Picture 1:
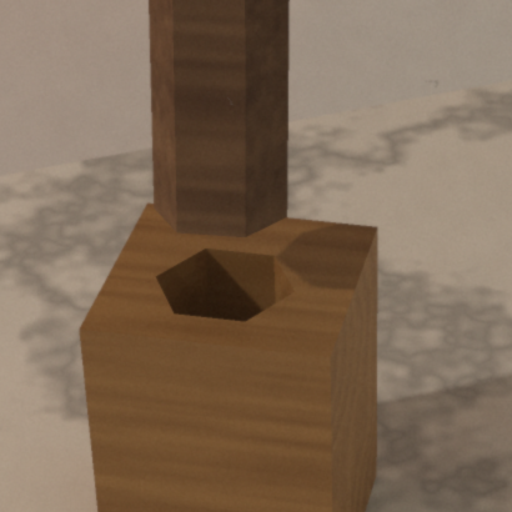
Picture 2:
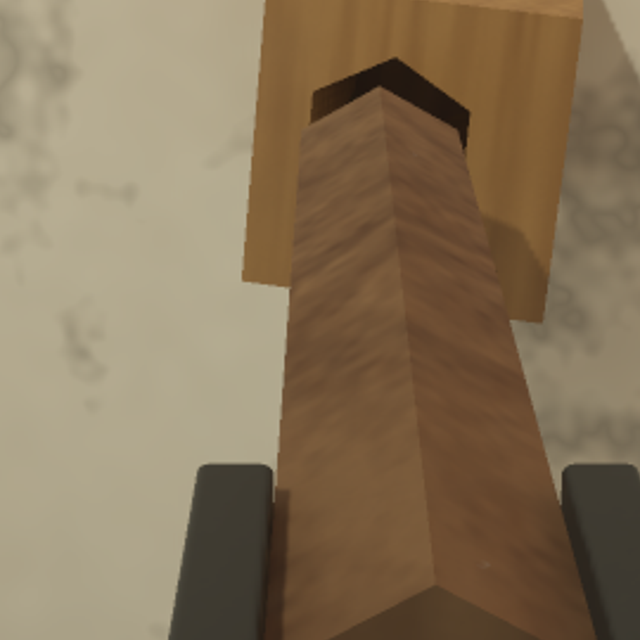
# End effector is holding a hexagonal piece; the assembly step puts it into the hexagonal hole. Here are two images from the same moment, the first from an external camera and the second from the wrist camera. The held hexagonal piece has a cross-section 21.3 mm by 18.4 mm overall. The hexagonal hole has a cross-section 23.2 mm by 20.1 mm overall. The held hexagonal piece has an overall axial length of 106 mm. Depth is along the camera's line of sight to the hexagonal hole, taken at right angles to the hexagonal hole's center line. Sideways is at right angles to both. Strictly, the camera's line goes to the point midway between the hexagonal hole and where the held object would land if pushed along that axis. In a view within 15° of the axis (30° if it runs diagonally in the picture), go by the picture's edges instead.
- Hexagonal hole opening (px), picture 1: (225, 284)
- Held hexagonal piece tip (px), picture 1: (220, 212)
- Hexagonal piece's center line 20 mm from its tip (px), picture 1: (219, 90)
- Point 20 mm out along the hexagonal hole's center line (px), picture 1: (219, 175)
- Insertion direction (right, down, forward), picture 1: [-0.02, 0.78, 0.62]
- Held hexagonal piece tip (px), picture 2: (379, 173)
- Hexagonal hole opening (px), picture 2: (386, 145)
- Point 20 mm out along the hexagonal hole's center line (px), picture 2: (366, 192)
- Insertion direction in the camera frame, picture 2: [0.14, -0.22, 0.96]
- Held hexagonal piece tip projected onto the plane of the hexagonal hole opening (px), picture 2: (391, 143)
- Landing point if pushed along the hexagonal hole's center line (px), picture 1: (224, 282)

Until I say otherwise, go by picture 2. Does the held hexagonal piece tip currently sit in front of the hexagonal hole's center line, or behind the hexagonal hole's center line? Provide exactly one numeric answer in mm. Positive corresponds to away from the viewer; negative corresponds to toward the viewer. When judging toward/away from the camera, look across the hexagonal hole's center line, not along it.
0

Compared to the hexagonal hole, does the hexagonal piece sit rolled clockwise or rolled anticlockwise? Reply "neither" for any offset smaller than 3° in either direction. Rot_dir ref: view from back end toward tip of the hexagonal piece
Anticlockwise

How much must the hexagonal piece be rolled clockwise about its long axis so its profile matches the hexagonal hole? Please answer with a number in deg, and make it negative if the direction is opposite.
5.3

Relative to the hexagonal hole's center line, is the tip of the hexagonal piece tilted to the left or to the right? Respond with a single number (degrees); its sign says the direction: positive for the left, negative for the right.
8.0
